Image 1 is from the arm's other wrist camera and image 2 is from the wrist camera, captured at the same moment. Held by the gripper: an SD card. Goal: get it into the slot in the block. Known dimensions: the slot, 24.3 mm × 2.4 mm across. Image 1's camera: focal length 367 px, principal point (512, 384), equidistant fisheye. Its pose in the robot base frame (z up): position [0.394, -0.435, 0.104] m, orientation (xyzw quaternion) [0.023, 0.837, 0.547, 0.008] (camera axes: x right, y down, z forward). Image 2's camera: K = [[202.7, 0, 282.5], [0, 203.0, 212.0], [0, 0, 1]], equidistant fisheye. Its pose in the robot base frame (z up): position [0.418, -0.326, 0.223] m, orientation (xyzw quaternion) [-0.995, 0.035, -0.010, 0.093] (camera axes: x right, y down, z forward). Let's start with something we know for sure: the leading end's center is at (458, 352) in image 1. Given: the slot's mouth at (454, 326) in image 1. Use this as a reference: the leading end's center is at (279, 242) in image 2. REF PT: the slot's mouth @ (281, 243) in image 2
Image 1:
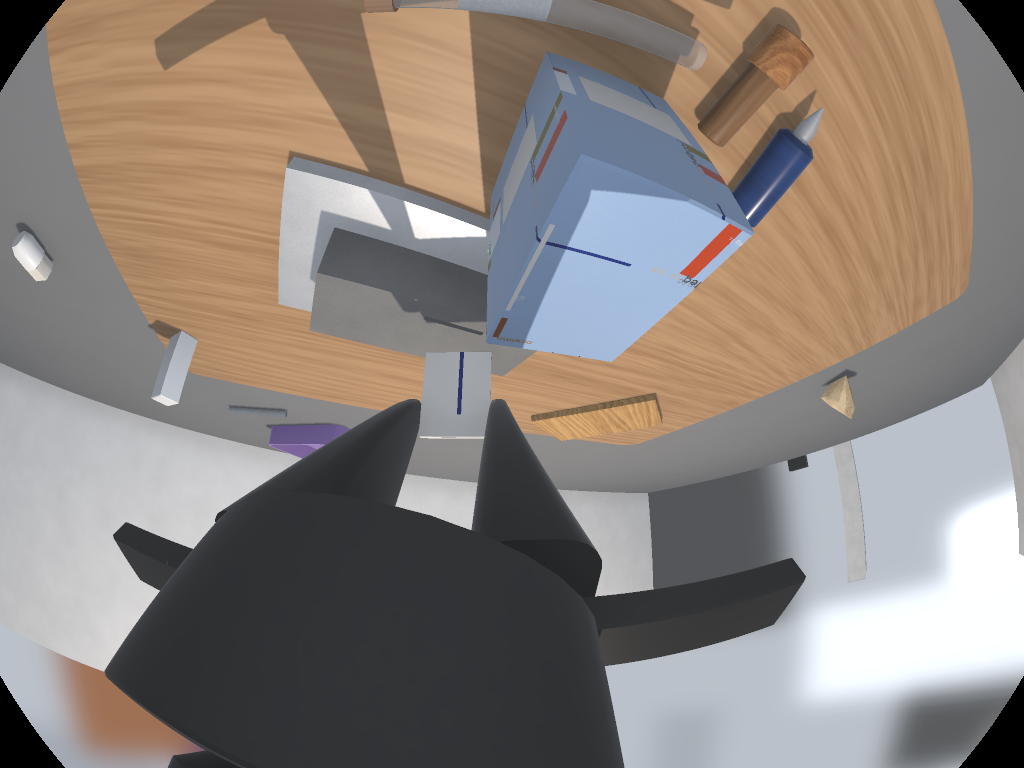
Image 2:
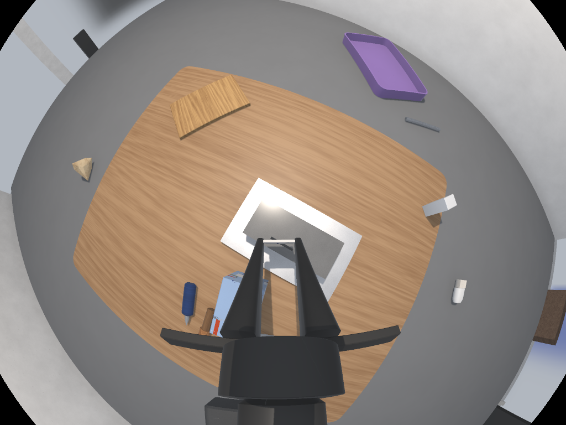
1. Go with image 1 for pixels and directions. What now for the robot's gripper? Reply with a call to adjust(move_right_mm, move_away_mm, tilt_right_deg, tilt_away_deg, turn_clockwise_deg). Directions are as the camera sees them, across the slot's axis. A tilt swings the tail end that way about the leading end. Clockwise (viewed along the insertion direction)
adjust(-2.4, -0.3, 0, 0, 30)
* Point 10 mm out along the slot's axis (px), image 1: (452, 348)
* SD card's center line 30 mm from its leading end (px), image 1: (454, 432)
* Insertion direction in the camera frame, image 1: [-0.01, -0.92, 0.40]
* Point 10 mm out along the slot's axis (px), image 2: (281, 243)
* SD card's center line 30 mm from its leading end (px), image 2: (279, 241)
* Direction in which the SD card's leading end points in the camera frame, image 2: [-0.01, 0.19, 0.98]
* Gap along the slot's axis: 11.4 mm
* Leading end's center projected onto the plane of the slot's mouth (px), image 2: (279, 243)
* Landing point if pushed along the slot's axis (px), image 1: (460, 326)

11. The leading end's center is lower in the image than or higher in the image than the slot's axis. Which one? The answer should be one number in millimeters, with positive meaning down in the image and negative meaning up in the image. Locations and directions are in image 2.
-0.6
